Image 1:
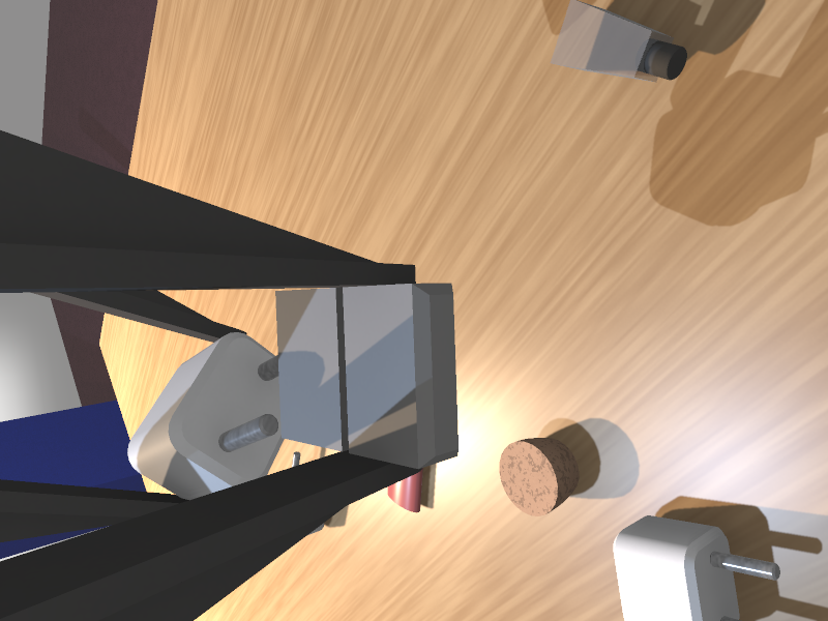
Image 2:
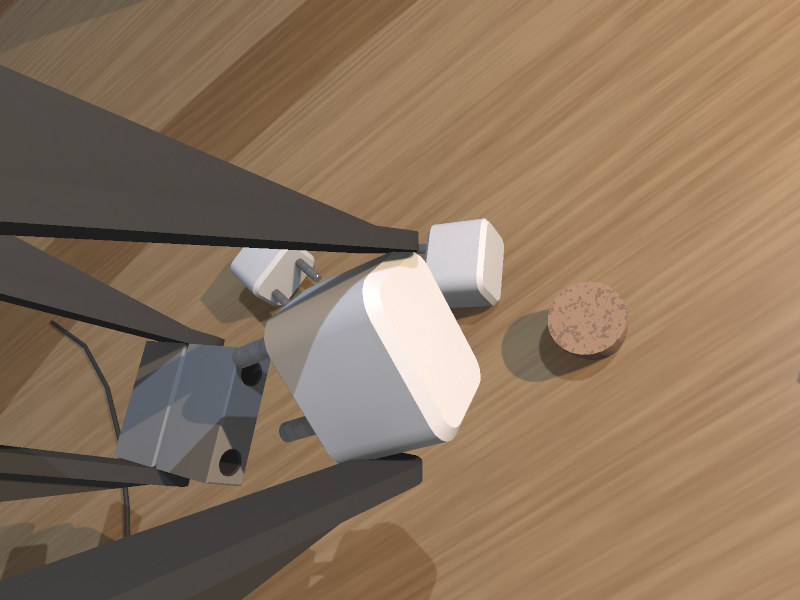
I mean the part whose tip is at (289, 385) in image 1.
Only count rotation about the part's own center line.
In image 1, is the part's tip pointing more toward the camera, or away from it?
toward
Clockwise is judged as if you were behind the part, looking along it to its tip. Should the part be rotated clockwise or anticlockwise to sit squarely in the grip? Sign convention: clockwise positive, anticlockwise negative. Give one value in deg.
+23
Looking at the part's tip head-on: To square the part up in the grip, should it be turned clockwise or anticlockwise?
anticlockwise
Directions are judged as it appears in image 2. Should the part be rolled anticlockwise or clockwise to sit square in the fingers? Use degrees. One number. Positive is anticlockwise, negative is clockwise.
-23
